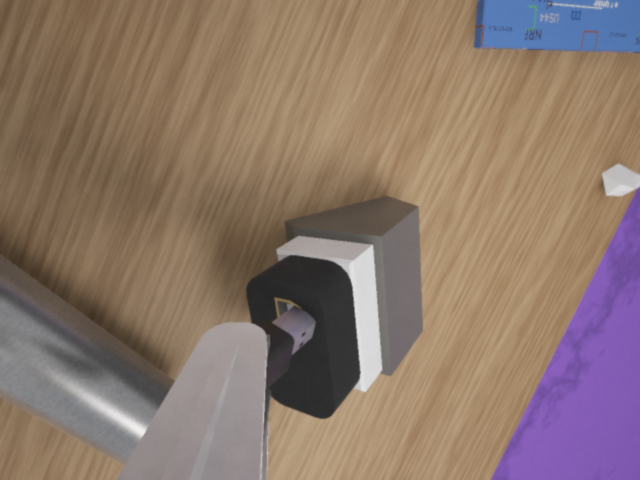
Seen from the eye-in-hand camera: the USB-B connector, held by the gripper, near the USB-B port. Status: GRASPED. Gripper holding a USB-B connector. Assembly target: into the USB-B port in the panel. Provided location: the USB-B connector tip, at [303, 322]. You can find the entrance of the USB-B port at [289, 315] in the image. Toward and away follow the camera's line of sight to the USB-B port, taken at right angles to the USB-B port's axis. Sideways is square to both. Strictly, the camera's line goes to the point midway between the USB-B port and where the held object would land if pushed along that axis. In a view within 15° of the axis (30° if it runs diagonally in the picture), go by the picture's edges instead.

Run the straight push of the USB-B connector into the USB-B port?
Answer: No. Roll the USB-B connector 19° counterclockwise, as seen from its back end. Move the USB-B connector 4.0 mm up in the image and 4.6 mm farther from the camera. Then push it straight in.

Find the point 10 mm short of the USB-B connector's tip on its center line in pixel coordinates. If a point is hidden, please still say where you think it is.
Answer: [281, 340]

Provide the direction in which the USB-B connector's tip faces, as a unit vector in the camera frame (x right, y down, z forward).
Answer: [0.54, -0.32, 0.78]

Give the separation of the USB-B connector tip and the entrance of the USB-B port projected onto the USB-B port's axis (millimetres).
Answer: 1.8

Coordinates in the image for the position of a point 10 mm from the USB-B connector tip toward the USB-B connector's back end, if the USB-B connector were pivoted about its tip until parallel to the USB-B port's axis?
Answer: [281, 341]

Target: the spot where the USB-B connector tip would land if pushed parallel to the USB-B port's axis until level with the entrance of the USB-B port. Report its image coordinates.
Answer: [307, 319]
